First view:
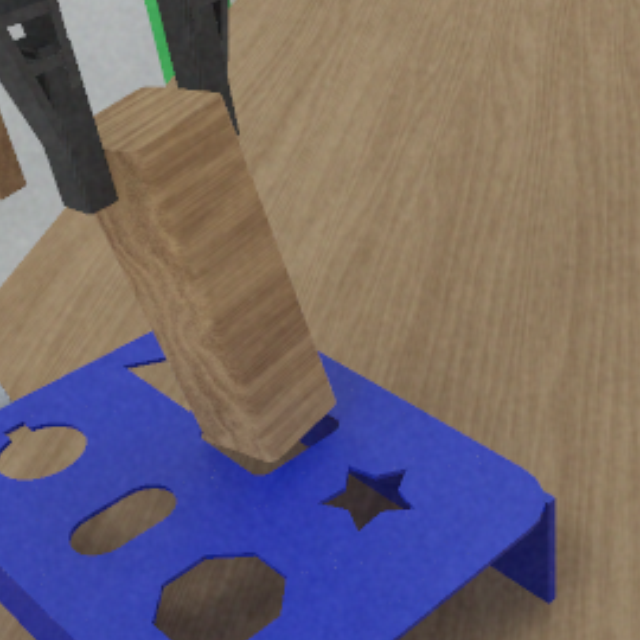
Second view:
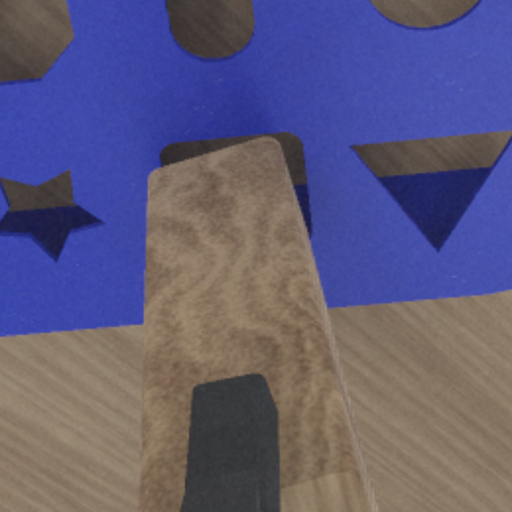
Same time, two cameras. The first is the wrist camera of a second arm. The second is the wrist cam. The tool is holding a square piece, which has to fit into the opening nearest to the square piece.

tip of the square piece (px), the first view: [270, 419]
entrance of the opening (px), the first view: [269, 429]
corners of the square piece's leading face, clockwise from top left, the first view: [201, 438], [268, 378], [340, 399], [273, 464]
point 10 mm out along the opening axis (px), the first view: [263, 401]
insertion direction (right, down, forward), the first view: [0.04, 0.74, 0.67]
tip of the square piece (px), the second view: [229, 209]
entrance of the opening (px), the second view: [237, 196]
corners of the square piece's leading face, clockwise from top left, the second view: [143, 172], [276, 132], [311, 245], [185, 283]
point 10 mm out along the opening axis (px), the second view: [236, 225]
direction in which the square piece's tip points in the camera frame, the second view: [-0.09, -0.34, 0.94]
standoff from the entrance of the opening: 4.4 mm
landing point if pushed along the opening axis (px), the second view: [230, 197]
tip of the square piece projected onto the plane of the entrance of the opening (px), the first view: [273, 431]
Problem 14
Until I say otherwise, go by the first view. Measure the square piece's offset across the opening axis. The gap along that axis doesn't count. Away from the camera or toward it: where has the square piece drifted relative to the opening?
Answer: Toward it
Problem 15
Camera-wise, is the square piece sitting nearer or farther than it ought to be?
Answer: nearer
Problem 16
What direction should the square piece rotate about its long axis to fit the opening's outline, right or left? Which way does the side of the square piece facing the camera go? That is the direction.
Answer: left
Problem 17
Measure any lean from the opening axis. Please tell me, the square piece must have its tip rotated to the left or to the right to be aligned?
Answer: To the left.
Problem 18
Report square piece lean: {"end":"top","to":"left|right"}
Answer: {"end":"top","to":"left"}
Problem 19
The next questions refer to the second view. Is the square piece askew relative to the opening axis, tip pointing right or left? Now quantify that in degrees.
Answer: 5° left
